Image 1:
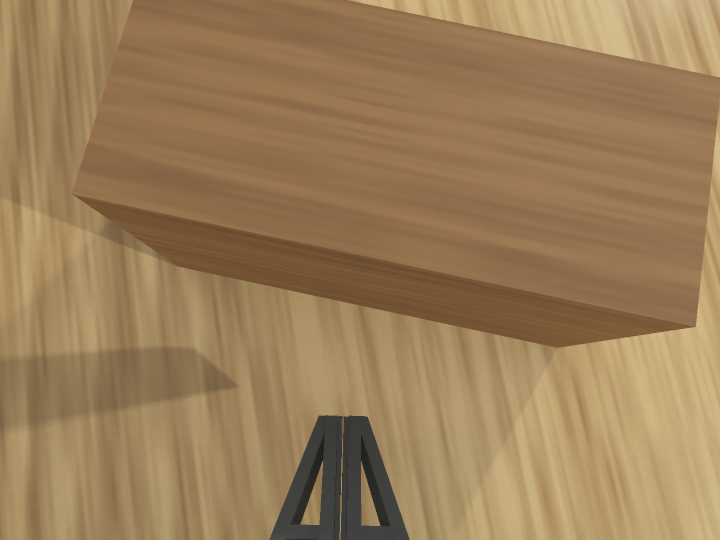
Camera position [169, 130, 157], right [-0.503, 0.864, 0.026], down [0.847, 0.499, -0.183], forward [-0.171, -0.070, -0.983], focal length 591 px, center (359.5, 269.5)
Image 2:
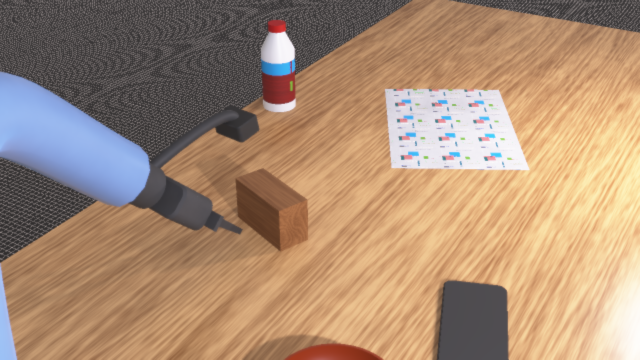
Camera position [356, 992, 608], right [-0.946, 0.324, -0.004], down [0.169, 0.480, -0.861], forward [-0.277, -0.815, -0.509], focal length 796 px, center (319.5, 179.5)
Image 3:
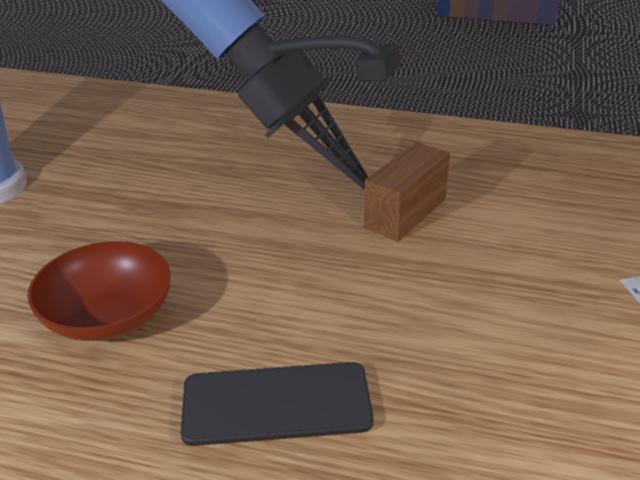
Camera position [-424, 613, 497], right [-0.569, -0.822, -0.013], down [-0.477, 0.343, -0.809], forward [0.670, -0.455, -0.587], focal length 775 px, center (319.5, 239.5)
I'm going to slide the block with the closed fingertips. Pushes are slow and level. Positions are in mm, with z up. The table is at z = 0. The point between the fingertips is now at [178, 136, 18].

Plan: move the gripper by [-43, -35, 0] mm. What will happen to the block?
It slides, and turns clockwise by about 25° (seen from above).
